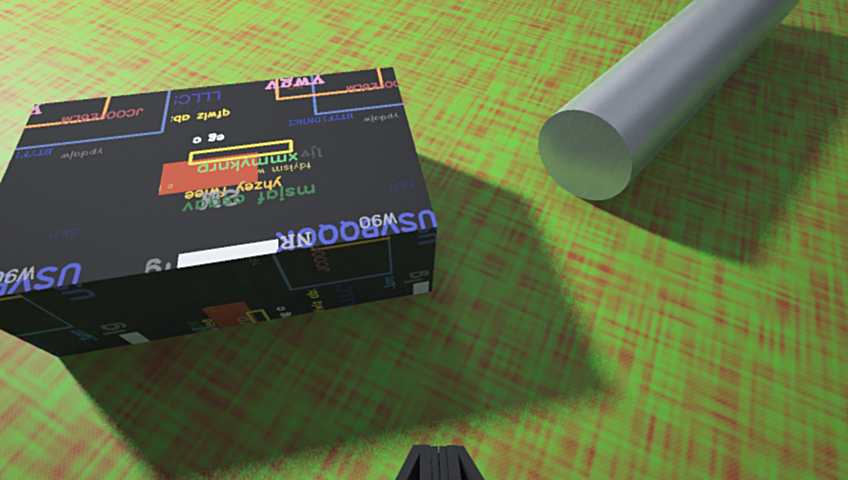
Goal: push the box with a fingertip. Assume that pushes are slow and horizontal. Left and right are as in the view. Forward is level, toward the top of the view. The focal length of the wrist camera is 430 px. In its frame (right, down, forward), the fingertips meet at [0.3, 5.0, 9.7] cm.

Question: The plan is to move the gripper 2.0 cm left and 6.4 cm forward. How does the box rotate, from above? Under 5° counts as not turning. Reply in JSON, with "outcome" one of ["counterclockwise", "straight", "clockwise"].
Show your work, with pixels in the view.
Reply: The push goes from [437, 462] to [367, 228].
In the view, it goes mostly up.
The center of mass is at [239, 200]. Projected to the push's height, it's at [241, 204].
The push's line passes right of the center of mass.
Pushing up, right of the center of mass, turns it counterclockwise.
Answer: {"outcome": "counterclockwise"}
